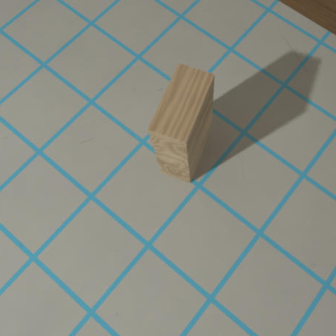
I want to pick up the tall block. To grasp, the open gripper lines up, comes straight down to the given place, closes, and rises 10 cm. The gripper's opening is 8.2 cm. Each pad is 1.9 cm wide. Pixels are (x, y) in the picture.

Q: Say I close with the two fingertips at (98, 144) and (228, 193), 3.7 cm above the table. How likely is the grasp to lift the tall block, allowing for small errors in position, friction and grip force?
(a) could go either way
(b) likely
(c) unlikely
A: a
